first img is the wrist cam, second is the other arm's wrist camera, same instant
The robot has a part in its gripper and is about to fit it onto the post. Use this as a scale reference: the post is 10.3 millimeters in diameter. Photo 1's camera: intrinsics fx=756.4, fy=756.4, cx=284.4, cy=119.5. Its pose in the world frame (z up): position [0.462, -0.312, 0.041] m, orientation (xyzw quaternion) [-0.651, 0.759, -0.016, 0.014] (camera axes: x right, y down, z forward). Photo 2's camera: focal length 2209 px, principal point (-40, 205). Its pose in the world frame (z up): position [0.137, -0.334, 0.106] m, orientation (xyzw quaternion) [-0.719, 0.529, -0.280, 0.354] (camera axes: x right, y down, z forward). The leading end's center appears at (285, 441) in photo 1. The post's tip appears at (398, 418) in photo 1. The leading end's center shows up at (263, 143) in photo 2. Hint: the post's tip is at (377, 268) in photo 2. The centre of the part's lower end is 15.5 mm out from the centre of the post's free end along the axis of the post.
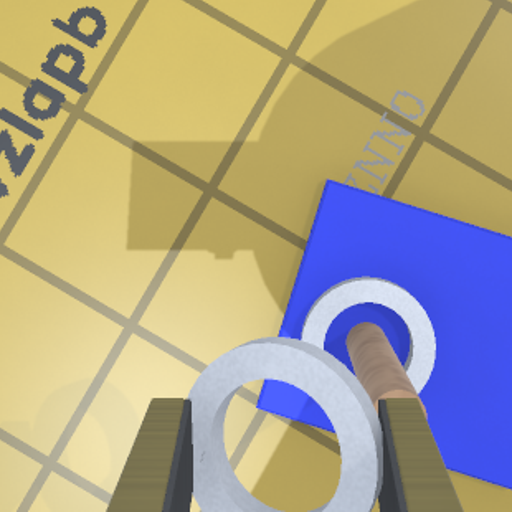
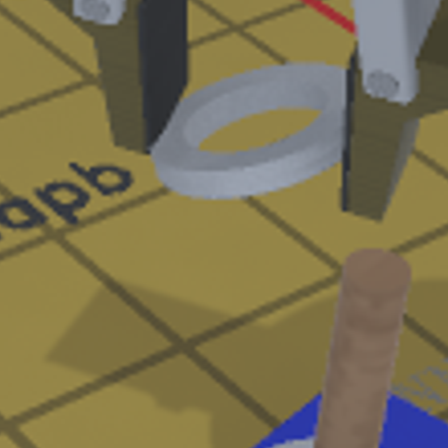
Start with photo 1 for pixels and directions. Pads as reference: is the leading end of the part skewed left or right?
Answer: right

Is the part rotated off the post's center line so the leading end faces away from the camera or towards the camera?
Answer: away

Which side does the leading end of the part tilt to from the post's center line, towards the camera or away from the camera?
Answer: away

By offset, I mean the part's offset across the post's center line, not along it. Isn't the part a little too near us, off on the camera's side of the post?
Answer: Yes

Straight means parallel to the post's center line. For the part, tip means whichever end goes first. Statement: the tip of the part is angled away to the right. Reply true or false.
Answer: true
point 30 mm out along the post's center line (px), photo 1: (430, 492)
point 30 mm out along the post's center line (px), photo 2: (406, 104)
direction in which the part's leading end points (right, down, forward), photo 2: [0.31, 0.85, 0.42]
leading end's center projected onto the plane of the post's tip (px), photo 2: (252, 224)
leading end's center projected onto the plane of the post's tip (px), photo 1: (285, 408)
